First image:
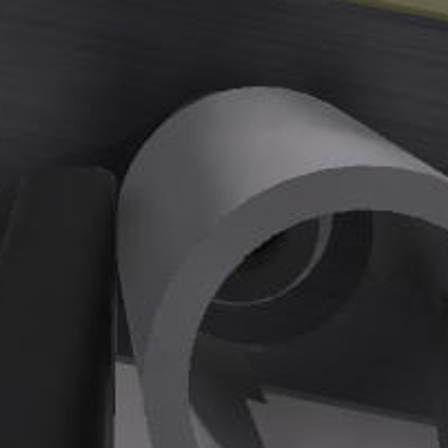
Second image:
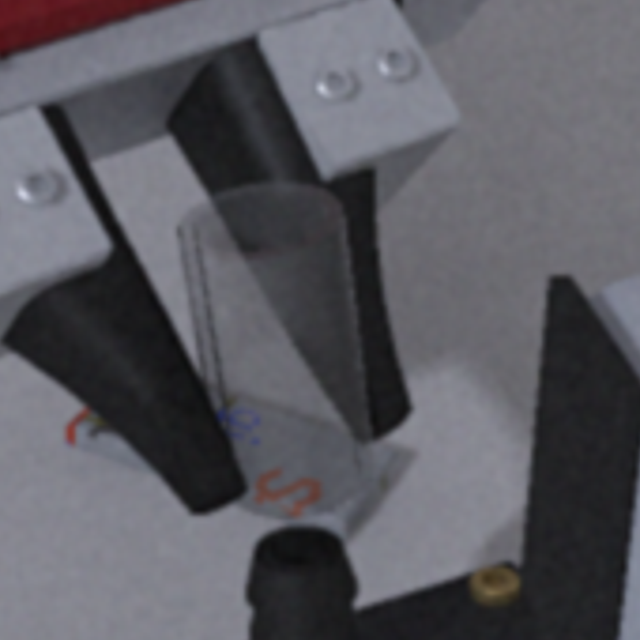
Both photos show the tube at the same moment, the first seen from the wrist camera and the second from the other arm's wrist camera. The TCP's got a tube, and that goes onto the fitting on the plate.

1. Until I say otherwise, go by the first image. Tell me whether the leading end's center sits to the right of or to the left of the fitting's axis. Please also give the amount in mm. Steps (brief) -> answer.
Leading end at [258, 230], fitting at [240, 225]
Gap along the axis ≈ 10.1 mm
Pushed straight on, it lands at [249, 199]
Its miss has a component of 9.2 px right
Scale that way ≈ 16.36 px/mm
Offset = 9.2 / 16.36 = 0.6 mm
Final answer: 0.6 mm right
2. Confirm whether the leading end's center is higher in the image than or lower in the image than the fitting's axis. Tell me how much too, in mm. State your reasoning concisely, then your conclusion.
Leading end at [258, 230], fitting at [240, 225]
Gap along the axis ≈ 10.1 mm
Pushed straight on, it lands at [249, 199]
Its miss has a component of 25.9 px toward the top of the picture
Scale that way ≈ 16.23 px/mm
Offset = 25.9 / 16.23 = 1.6 mm
Final answer: 1.6 mm higher
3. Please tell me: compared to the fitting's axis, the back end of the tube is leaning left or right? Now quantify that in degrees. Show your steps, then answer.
Leading end at [258, 230]
20 mm back along its center line: [319, 320]
If it were straight, that would be at [284, 320]
The difference has a component of 35.6 px right
At about 23.86 px/mm, that's 35.6 / 23.86 = 1.5 mm
Its back end leans asin(1.5 / 20) = 4° that way, so its leading end points left
Final answer: 4° right
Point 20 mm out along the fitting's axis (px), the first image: [257, 301]
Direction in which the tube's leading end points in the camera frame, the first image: [-0.04, -0.04, 1.00]
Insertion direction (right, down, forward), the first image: [0.03, -0.04, 1.00]
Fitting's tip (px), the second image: [298, 549]
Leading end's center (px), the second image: [297, 475]
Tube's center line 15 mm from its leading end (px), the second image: [278, 350]
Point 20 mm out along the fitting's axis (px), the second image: [286, 383]
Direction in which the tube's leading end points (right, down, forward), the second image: [0.18, 0.85, 0.50]
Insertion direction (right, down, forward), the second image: [0.12, 0.87, 0.47]
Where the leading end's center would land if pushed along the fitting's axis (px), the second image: [303, 557]
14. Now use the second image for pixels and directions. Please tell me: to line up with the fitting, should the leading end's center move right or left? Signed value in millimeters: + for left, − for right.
0.4
